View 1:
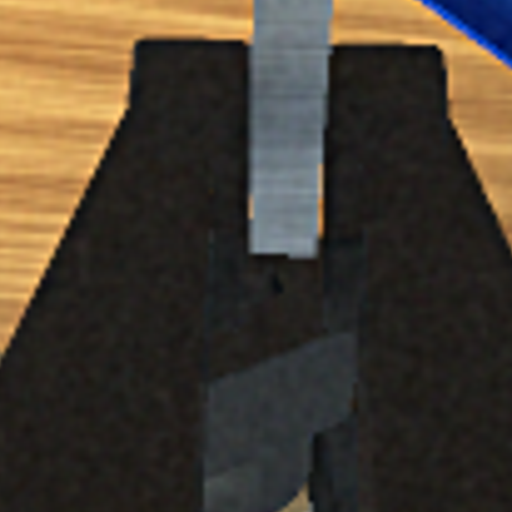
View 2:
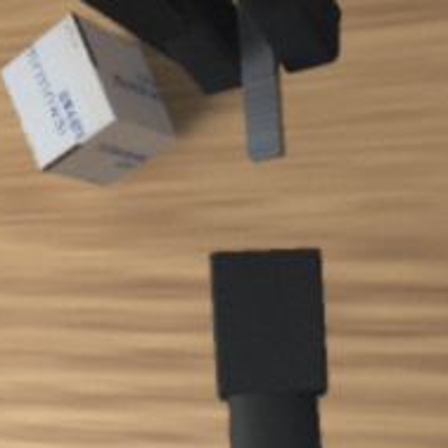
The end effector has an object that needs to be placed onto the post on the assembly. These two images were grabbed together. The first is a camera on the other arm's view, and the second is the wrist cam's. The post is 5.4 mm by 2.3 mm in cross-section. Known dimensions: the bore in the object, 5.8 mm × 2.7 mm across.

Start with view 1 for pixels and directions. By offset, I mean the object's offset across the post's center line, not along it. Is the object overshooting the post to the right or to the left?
left
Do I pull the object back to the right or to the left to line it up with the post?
right
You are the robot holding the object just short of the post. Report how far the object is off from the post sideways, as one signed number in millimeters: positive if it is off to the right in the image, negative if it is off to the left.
-3 mm
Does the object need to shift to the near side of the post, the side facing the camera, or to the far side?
near
